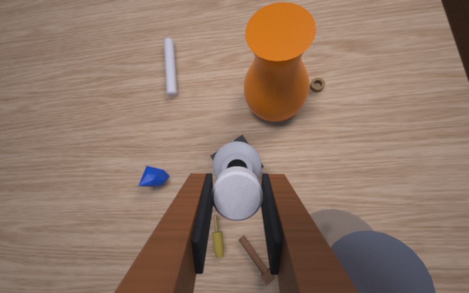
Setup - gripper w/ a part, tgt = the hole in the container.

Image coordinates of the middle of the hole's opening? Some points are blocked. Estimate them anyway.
(237, 169)

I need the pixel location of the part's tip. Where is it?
(237, 177)

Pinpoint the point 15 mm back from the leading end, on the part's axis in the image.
(237, 186)

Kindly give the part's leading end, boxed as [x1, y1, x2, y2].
[226, 167, 247, 187]

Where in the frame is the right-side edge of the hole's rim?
(247, 169)

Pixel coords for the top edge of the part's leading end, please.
(237, 167)

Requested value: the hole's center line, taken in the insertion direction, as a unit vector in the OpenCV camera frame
[0.01, 0.03, 1.00]

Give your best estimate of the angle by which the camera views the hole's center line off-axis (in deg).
5°

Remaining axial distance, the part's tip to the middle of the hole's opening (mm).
Unclear when looking along the axis: about 20 to 34 mm. A side view would help.

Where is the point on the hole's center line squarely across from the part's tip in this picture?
(237, 175)

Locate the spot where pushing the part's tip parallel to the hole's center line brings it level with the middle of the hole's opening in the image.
(237, 171)

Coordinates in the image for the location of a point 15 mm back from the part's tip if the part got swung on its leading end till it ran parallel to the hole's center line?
(237, 181)

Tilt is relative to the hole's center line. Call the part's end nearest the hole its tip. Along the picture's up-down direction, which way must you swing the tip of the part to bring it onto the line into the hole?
Downward

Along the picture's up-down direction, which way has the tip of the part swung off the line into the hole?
Upward

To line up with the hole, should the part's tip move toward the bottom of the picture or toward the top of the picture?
up

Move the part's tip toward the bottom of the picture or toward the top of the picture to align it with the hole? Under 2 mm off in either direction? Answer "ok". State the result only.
ok
